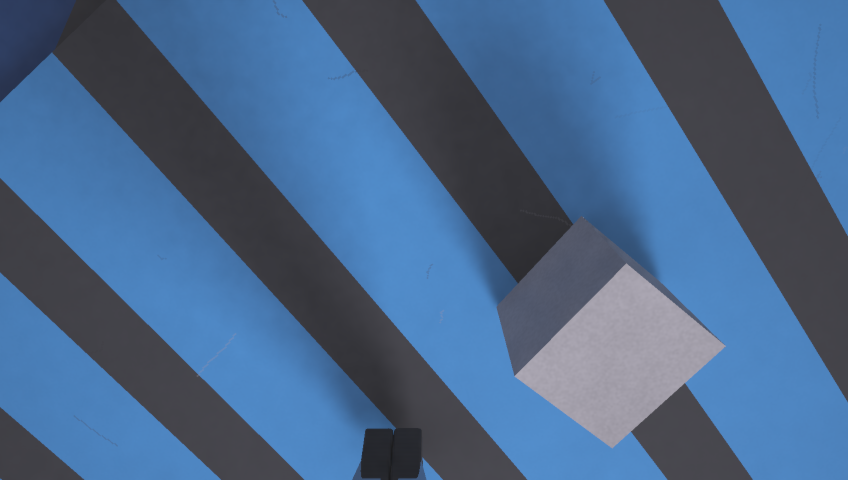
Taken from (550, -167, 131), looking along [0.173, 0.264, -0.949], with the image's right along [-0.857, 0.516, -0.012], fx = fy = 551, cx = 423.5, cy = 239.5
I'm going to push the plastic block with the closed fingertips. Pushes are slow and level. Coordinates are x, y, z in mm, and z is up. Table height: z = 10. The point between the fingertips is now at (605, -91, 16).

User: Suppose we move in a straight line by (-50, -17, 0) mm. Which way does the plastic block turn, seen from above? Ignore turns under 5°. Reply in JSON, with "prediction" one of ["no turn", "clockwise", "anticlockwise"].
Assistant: {"prediction": "clockwise"}

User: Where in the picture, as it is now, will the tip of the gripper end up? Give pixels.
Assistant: (541, 304)
